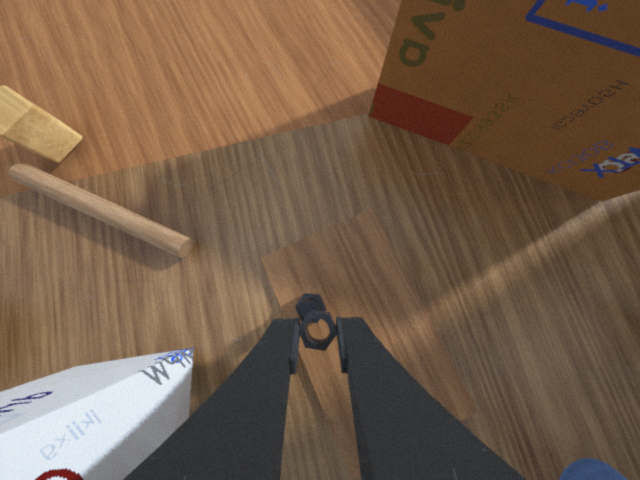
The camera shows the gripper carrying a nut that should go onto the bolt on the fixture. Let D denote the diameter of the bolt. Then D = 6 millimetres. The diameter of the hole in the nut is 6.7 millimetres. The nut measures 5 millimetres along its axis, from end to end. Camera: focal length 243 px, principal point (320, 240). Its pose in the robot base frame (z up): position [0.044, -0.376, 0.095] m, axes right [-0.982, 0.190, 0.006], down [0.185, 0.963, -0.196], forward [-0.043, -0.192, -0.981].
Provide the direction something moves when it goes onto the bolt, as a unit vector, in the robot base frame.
[0.00, 0.00, -1.00]
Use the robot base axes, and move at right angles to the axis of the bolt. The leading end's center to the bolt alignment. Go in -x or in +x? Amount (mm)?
+x, 2.0 mm
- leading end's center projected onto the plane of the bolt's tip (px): (319, 326)
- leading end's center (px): (319, 327)
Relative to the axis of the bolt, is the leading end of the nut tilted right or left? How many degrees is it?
right, 6.3°
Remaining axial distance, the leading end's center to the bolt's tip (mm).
Hard to tell from nearly end-on: about 0 to 6 mm. A side view would settle it.
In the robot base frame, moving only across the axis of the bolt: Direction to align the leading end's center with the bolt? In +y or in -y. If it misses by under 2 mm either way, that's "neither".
-y
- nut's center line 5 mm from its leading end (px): (317, 330)
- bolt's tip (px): (309, 310)
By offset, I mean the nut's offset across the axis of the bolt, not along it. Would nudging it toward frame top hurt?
No
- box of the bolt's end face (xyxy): [300, 301, 319, 320]
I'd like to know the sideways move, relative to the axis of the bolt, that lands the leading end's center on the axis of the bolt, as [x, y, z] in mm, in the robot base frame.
[2.0, -5.1, 0.0]
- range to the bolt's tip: 7.8 cm
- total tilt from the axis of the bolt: 6.5°
